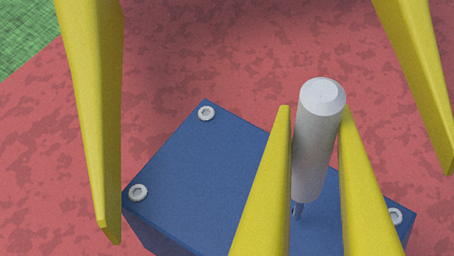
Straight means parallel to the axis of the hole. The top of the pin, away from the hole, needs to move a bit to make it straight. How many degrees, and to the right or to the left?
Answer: 6.6° to the left
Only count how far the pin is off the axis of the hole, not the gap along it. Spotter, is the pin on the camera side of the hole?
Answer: Yes
